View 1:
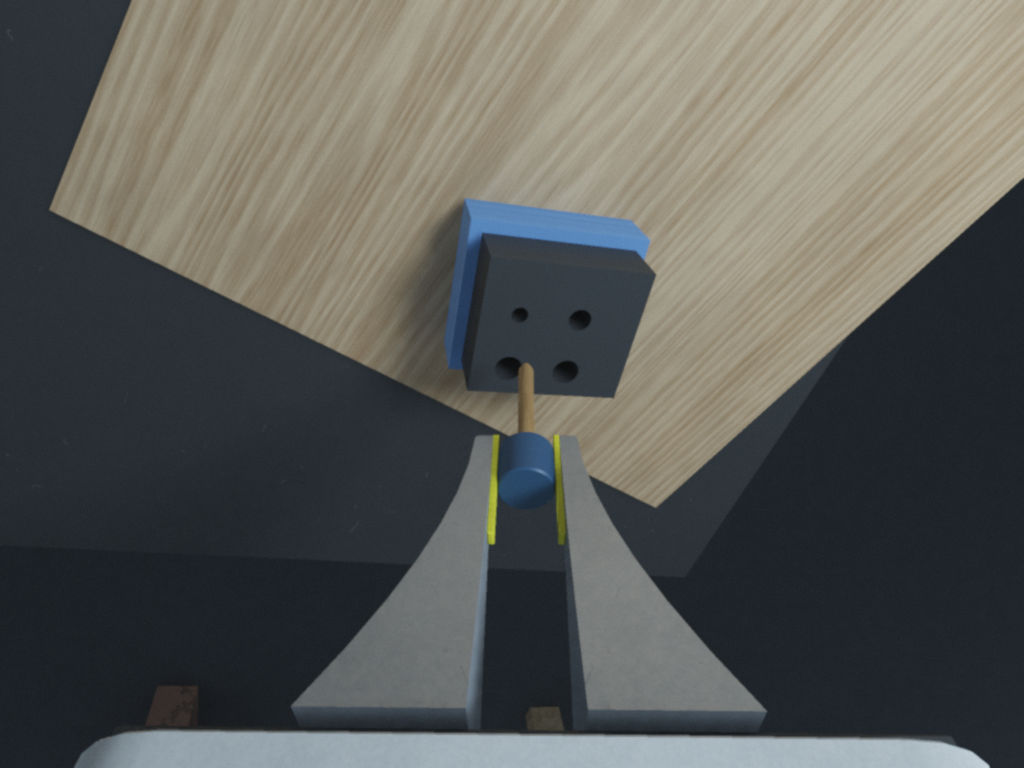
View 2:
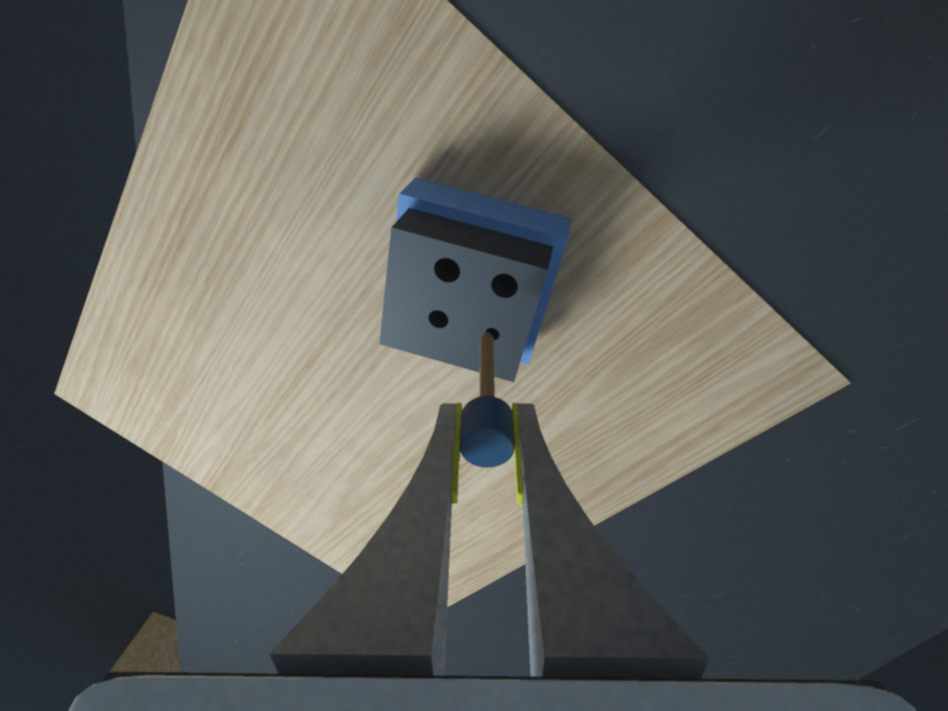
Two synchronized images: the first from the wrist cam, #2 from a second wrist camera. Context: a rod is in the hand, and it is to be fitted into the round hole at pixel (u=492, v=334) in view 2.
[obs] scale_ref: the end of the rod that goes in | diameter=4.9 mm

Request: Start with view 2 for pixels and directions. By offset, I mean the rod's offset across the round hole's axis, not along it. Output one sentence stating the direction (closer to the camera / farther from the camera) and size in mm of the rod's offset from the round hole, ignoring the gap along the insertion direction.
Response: The rod is 10 mm closer to the camera.
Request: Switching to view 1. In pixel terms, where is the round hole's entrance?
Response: (519, 315)
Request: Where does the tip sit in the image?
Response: (526, 366)
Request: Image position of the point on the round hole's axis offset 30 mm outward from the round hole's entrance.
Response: (537, 361)
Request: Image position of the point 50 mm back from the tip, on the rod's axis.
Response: (526, 468)
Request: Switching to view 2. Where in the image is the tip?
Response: (486, 335)
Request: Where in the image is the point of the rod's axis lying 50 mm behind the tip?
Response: (487, 429)
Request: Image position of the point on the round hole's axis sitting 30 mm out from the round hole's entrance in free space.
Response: (476, 378)
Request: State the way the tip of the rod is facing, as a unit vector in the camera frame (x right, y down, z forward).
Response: [0.02, -0.58, 0.82]
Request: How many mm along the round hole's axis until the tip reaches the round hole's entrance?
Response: 17 mm
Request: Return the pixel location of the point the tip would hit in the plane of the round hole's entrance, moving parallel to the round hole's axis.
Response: (495, 312)
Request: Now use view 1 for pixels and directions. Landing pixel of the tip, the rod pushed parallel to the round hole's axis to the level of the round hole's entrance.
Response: (516, 340)
